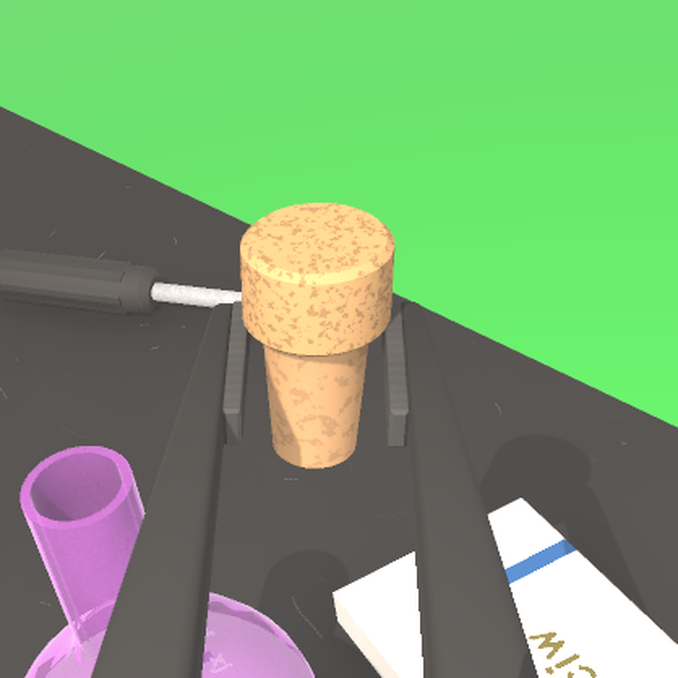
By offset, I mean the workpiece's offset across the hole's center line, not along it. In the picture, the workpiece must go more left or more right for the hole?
More left

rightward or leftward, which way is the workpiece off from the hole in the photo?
rightward

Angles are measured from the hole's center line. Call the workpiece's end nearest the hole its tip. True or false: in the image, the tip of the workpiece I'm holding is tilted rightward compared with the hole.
False

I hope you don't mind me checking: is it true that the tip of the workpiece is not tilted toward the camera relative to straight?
No

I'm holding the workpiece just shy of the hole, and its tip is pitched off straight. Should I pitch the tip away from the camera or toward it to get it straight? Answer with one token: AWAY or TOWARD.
AWAY

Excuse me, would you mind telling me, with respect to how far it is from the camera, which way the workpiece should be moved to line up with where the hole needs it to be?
Farther from the camera

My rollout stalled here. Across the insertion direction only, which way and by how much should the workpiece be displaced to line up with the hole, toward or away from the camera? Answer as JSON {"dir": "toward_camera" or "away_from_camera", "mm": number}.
{"dir": "away_from_camera", "mm": 10.6}

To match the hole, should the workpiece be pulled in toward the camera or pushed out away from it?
Pushed out
